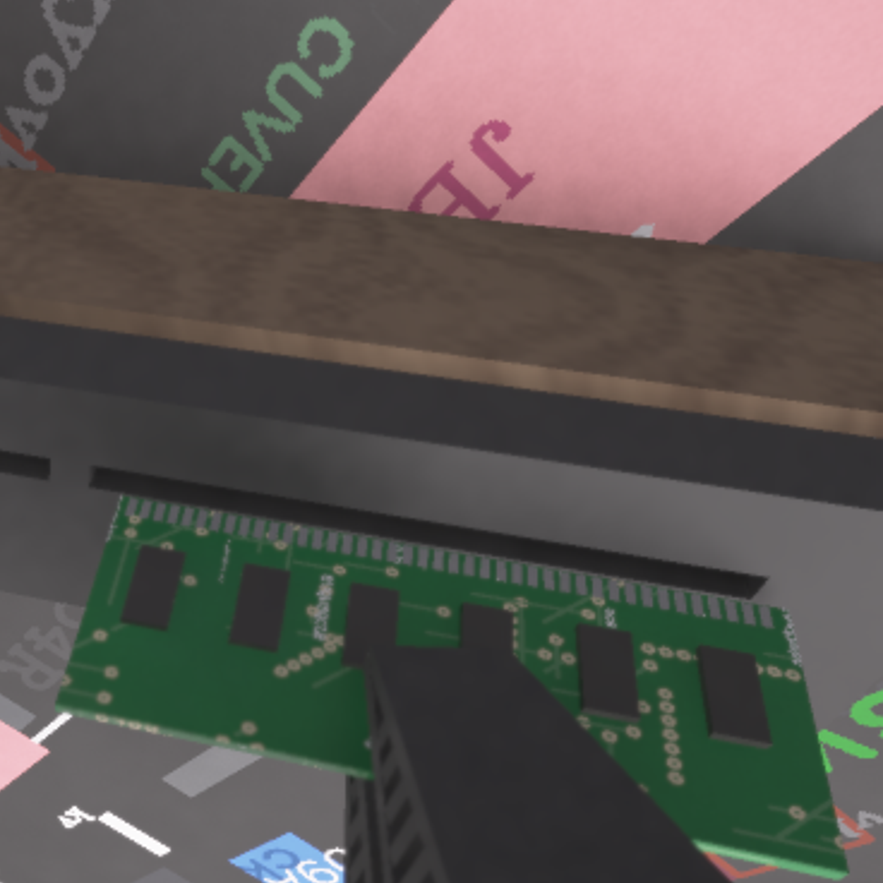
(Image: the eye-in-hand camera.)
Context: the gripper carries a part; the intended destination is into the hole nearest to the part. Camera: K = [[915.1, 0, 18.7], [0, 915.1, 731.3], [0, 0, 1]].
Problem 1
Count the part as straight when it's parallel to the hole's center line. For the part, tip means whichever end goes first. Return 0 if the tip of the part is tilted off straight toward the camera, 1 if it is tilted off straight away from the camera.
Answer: 0

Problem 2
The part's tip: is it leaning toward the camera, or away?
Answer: toward

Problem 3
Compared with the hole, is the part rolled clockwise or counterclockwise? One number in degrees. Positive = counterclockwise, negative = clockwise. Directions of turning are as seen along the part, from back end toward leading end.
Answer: 0

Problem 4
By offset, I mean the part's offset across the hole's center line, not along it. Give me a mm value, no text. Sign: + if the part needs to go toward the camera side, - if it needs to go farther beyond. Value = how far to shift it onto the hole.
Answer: 2

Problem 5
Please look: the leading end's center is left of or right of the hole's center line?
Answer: right

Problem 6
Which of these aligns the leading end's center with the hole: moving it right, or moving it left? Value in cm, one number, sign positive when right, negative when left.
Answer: -0.4

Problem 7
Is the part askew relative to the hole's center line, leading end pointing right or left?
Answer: right

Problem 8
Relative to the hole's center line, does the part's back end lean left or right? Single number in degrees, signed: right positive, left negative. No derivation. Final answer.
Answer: -2

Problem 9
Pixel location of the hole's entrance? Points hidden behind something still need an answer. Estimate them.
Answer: (404, 529)

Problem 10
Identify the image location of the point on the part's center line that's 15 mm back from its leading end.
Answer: (428, 634)

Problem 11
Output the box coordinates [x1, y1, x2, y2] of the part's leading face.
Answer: [134, 496, 770, 613]

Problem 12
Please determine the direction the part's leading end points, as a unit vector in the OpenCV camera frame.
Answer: [0.27, -0.81, 0.52]

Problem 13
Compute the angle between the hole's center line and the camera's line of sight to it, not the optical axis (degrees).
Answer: 37°
